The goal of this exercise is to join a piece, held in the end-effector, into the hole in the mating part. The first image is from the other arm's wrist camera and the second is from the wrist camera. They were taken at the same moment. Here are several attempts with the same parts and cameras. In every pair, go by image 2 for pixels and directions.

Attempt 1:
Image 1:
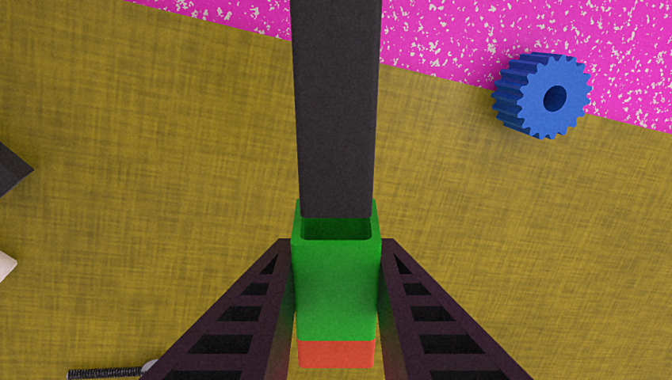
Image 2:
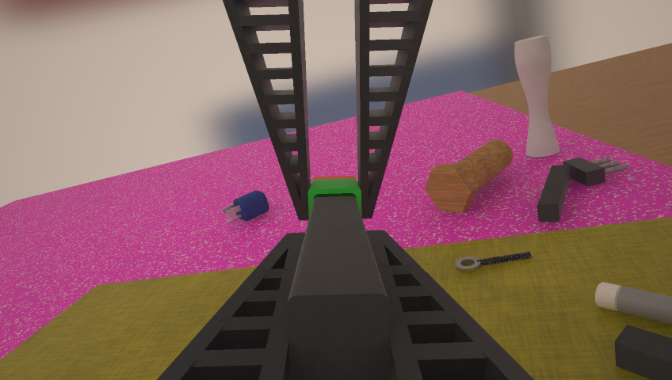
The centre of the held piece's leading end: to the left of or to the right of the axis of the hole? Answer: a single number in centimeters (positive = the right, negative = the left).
0.00

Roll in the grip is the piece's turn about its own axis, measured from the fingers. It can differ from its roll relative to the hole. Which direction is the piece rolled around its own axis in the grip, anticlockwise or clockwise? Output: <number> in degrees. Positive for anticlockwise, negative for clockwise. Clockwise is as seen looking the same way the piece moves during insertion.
0
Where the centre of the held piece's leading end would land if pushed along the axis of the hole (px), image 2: [335, 214]
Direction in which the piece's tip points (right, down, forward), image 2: [-0.01, -0.15, 0.99]

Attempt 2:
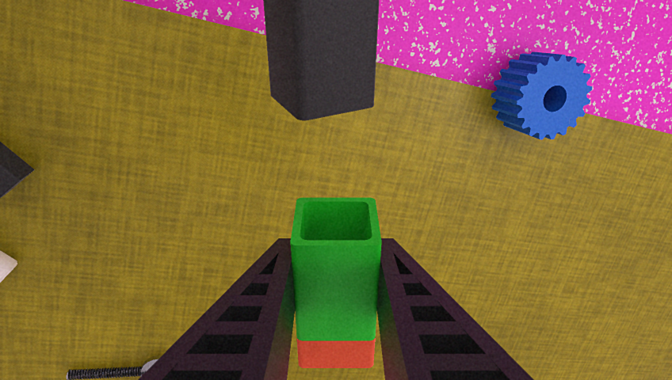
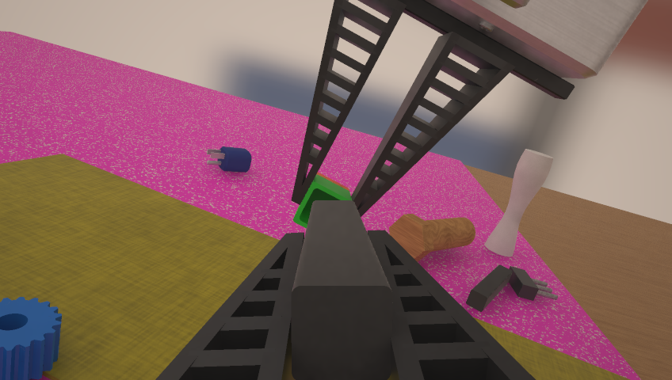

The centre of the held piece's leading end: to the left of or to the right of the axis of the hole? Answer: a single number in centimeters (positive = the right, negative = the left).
0.41

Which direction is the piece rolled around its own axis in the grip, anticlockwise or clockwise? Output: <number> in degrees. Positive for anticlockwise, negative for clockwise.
-2
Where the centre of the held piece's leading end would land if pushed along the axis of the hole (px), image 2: [333, 206]
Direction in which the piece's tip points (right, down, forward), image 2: [-0.02, -0.12, 0.99]

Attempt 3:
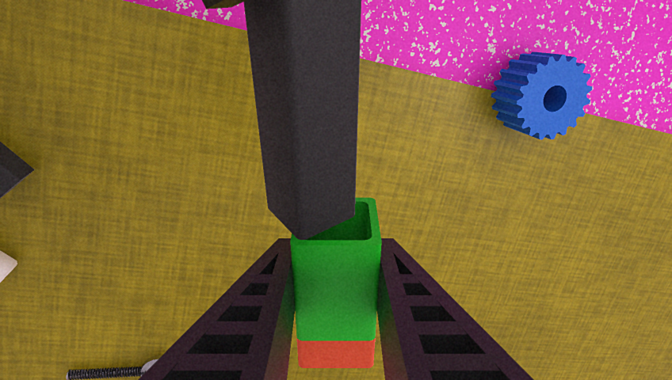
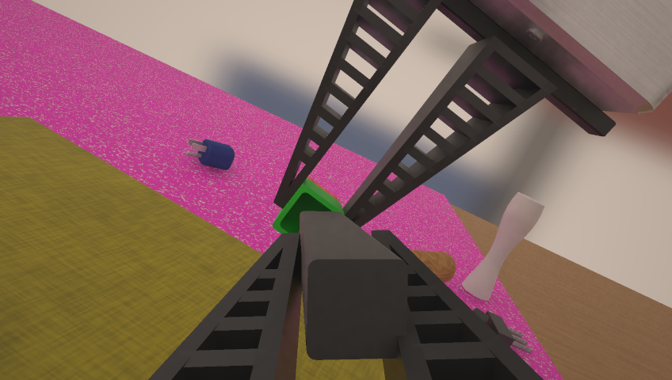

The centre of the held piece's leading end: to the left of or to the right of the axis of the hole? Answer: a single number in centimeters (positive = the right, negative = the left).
0.40

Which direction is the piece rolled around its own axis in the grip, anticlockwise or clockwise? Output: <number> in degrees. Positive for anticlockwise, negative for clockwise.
-3
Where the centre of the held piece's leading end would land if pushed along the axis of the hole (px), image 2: [320, 231]
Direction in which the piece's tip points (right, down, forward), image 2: [-0.10, -0.03, 0.99]

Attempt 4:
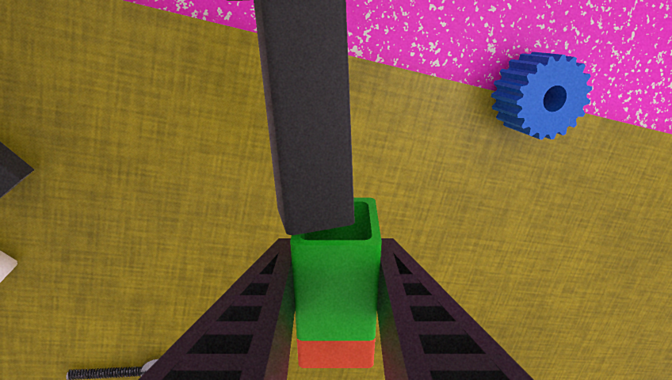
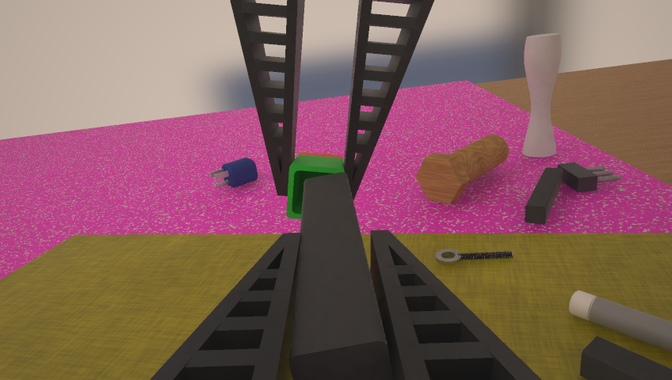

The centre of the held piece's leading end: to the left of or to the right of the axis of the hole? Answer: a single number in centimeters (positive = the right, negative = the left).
0.45

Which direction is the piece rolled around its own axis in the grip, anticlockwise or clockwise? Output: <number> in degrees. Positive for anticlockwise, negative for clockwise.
9
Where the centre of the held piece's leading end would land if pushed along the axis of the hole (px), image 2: [328, 194]
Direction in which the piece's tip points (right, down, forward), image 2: [-0.04, -0.32, 0.95]

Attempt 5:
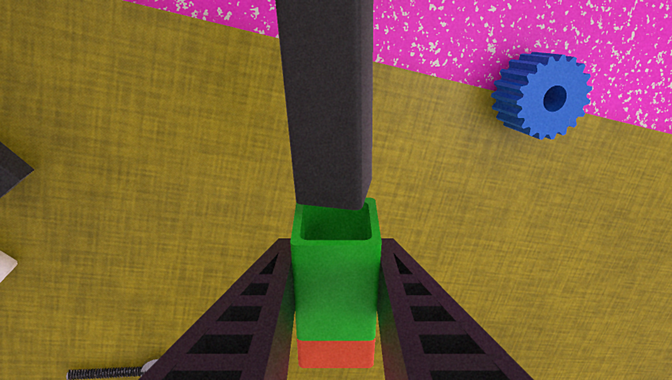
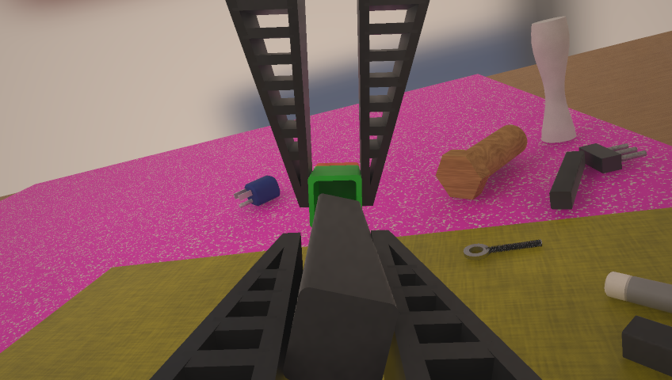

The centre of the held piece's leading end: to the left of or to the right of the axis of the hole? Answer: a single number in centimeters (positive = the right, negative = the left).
0.03

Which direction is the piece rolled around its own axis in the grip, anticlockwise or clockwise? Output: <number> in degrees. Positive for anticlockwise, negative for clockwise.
-14
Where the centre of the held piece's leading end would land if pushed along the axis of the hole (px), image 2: [336, 214]
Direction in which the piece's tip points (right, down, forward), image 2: [-0.01, -0.15, 0.99]
